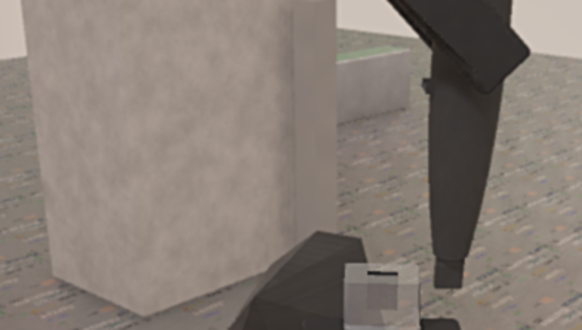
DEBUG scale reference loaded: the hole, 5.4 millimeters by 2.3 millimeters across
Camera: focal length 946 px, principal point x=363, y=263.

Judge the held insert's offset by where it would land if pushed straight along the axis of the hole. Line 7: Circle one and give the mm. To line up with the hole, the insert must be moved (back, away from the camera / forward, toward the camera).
Back, away from the camera, 6.3 mm
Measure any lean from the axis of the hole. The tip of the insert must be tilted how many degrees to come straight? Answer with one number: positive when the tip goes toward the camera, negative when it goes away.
+7°
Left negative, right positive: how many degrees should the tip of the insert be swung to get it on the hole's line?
2°
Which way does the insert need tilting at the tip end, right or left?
Right
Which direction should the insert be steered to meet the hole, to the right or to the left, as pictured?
It should be steered to the left.
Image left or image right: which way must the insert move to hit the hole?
Image left
